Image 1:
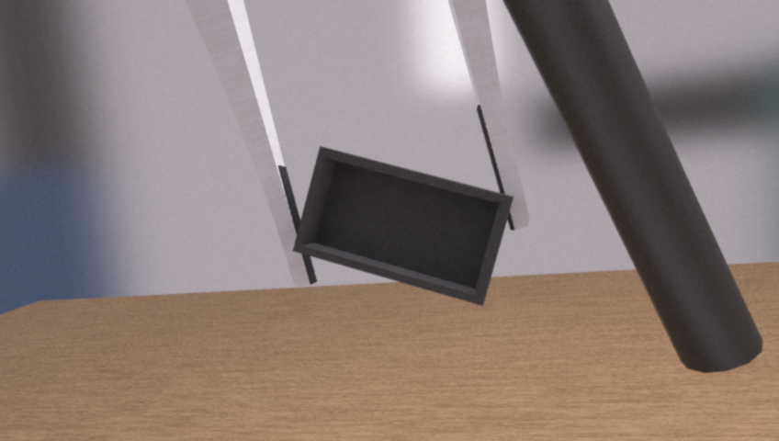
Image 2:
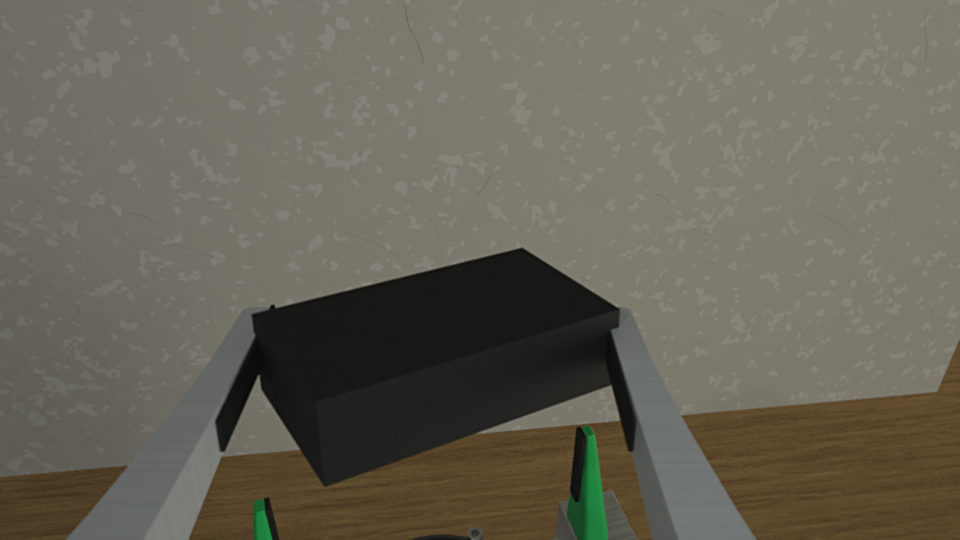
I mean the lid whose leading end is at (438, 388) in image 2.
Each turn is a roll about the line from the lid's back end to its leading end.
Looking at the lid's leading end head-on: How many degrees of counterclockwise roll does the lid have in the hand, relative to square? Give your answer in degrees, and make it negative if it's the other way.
-31
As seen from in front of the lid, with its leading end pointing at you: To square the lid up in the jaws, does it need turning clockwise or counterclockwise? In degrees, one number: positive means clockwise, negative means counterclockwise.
-31
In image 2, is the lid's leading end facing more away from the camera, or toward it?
away
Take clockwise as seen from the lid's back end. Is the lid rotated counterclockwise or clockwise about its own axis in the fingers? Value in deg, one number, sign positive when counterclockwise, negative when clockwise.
31
